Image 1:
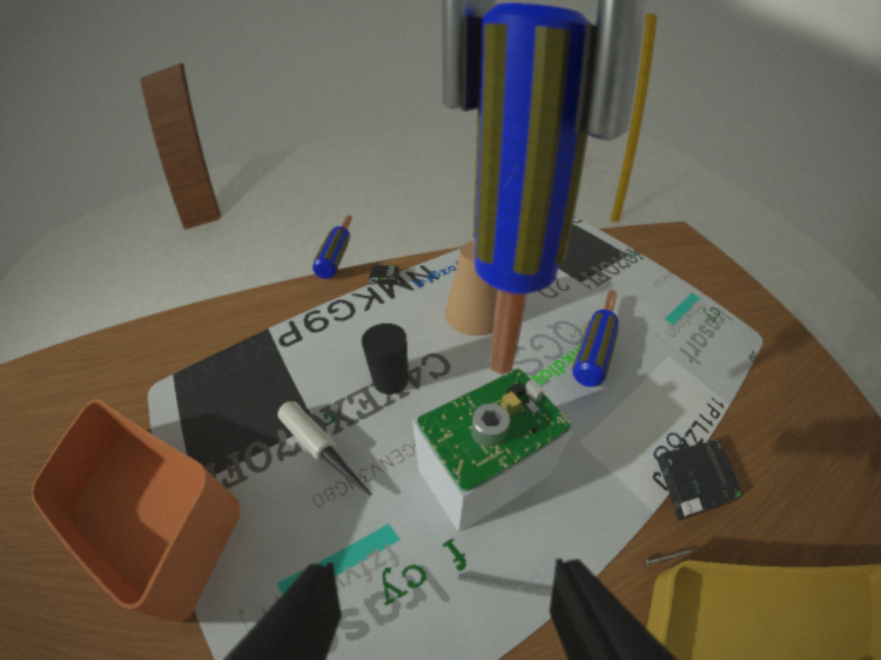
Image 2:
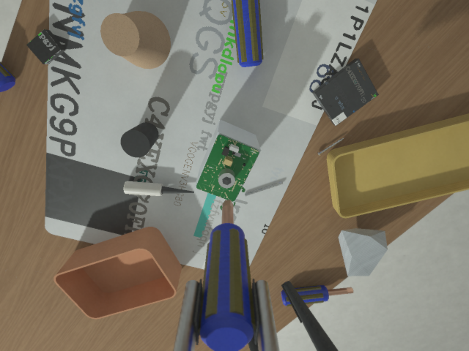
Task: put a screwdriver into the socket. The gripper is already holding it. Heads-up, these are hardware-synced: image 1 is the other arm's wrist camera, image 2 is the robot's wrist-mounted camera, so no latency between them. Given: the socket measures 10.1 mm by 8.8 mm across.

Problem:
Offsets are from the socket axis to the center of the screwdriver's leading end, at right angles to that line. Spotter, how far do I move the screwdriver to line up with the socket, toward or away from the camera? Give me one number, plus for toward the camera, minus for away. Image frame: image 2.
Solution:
+2.5 mm
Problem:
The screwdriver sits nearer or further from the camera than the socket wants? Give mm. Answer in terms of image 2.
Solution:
Further, 2.5 mm.
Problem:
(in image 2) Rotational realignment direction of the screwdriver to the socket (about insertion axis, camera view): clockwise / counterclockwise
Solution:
clockwise
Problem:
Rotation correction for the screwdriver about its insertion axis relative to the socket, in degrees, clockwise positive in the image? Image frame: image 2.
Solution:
+23
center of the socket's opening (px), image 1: (491, 418)
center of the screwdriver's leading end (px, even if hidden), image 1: (501, 366)
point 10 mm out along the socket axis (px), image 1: (493, 406)
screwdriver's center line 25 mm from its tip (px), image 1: (508, 316)
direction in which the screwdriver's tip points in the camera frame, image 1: [0.01, 0.72, 0.70]
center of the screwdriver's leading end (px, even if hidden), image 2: (227, 203)
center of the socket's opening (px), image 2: (226, 180)
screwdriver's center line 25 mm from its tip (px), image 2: (227, 220)
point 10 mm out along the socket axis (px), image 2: (226, 185)
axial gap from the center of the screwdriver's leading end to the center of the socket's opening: 40.4 mm
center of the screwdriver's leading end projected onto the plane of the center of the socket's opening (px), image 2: (228, 183)
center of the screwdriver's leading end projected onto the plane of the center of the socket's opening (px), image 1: (490, 423)
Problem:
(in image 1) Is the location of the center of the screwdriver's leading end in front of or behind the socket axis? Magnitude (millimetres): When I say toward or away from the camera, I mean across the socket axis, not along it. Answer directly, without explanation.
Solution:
in front, 2.8 mm
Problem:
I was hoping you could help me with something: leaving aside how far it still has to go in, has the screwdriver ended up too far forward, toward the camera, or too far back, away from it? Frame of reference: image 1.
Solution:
forward
